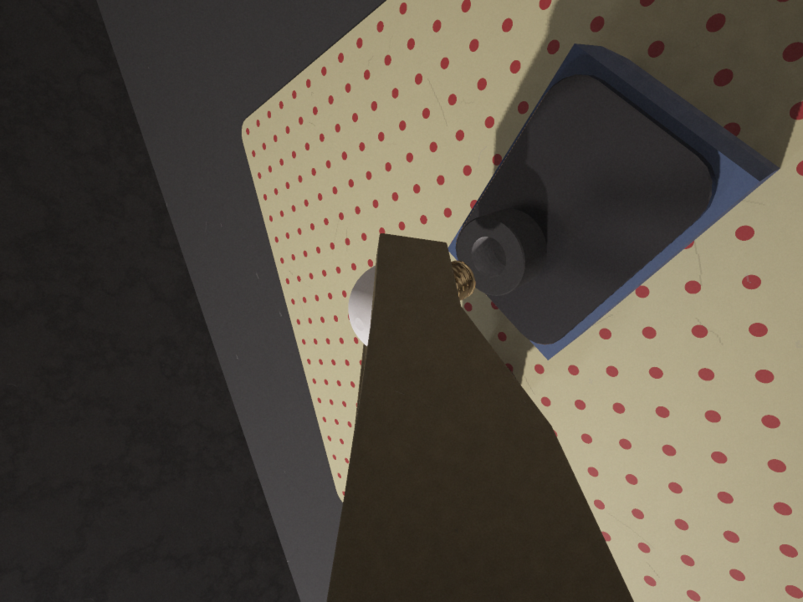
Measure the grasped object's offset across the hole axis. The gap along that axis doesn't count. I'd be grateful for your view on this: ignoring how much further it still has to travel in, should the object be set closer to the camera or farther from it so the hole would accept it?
closer
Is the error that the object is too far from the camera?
Yes
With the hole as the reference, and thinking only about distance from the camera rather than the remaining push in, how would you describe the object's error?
Further from the camera than the target
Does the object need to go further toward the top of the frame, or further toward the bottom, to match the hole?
Further toward the top
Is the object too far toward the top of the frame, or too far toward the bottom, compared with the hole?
Too far toward the bottom
